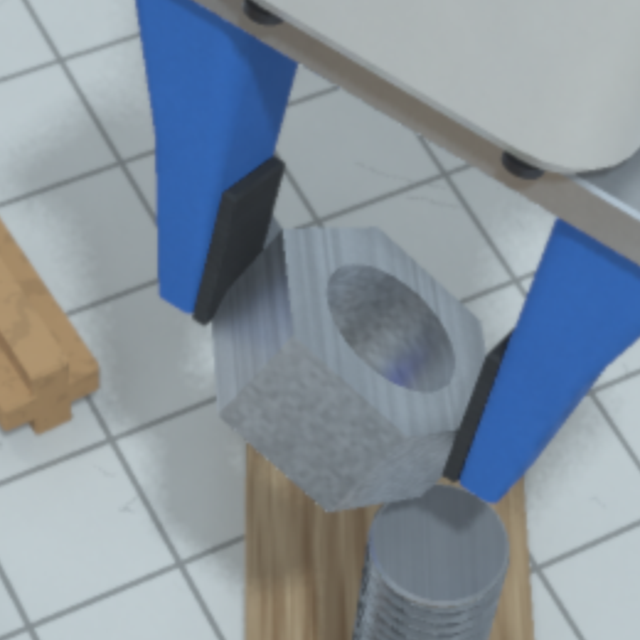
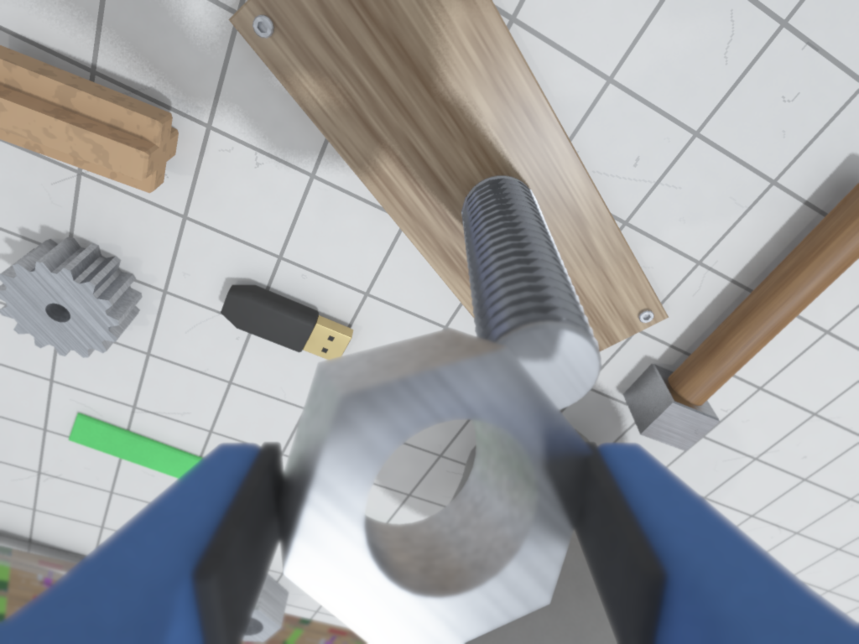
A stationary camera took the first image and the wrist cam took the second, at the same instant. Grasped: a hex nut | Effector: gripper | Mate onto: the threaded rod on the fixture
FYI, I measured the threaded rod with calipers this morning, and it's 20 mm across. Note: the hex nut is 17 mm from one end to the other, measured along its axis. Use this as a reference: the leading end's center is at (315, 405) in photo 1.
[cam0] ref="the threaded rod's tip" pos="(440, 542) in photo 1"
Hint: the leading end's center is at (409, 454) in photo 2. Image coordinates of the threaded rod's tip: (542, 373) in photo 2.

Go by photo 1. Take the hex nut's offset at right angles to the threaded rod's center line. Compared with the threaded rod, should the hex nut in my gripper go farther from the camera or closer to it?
It should go closer to the camera.
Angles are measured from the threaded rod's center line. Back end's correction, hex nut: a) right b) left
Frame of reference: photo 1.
b
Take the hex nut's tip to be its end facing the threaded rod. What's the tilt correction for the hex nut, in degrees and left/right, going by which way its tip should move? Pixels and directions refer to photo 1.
30° right
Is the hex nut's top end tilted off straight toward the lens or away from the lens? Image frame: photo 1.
Away from the lens, 17 degrees.
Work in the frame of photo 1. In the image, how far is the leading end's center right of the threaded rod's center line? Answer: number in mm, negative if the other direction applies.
-19
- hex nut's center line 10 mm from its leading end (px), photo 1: (359, 360)
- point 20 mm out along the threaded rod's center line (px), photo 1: (456, 466)
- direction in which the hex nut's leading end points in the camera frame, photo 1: [-0.61, 0.55, 0.57]
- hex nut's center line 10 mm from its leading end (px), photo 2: (433, 483)
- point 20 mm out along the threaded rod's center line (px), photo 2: (568, 473)
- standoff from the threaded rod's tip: 16 mm
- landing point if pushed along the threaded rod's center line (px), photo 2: (412, 378)
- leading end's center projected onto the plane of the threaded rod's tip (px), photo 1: (309, 467)
